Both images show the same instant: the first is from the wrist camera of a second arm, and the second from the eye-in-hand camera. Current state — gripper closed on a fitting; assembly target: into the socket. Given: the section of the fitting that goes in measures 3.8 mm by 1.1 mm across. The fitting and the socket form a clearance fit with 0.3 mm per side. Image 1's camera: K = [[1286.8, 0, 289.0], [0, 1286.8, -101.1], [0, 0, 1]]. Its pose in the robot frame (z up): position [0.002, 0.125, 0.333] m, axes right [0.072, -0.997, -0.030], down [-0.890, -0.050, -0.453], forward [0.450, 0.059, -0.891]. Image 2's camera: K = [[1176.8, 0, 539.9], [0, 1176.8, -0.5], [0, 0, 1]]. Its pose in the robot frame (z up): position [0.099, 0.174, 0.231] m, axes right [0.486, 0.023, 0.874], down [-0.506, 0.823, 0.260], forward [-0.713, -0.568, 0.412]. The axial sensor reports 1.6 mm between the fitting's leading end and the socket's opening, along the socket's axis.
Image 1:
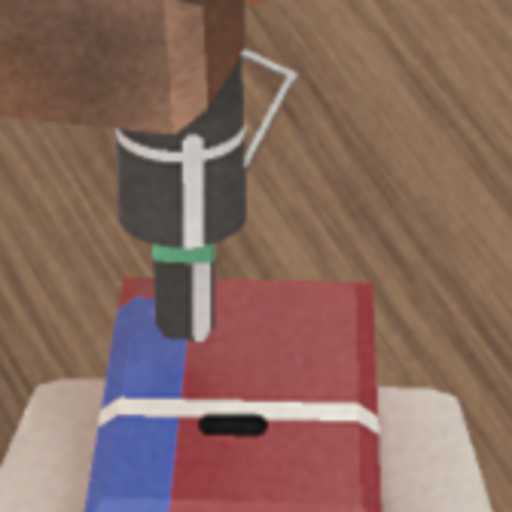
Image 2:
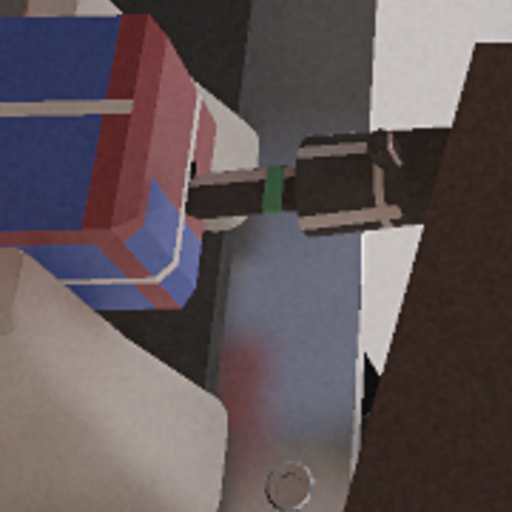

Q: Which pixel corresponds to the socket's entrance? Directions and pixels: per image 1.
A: [232, 424]
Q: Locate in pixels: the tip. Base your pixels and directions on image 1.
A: [185, 335]
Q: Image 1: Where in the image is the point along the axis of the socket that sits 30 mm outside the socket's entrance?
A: [223, 43]
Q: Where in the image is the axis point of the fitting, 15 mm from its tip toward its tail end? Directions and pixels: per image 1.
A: [180, 138]
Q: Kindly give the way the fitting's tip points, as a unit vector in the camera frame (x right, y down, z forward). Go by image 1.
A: [-0.02, 0.91, 0.41]
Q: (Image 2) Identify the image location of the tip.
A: [188, 197]
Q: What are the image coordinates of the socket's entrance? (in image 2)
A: [191, 183]
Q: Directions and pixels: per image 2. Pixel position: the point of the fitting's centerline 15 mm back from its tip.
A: [378, 179]
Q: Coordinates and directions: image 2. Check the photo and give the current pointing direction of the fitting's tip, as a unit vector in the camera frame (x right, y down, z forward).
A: [-0.99, 0.11, 0.13]
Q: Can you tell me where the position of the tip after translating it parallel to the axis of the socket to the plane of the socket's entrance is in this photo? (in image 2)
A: [167, 198]
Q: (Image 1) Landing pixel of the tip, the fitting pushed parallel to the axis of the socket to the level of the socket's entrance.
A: [185, 351]
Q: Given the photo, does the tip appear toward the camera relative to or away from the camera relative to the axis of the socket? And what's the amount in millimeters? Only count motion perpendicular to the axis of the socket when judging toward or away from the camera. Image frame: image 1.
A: away, 5.5 mm
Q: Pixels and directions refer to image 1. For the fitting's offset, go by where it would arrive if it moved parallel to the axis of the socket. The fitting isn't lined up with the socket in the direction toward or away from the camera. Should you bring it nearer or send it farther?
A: Nearer
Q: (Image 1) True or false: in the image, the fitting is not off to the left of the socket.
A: False
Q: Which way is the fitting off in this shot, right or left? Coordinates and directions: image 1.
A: It's off to the left.
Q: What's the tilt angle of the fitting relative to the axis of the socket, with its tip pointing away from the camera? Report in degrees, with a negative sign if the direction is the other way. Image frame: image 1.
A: -9.1
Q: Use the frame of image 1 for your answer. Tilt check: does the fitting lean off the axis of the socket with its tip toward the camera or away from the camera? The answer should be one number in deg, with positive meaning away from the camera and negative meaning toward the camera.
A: -9.1
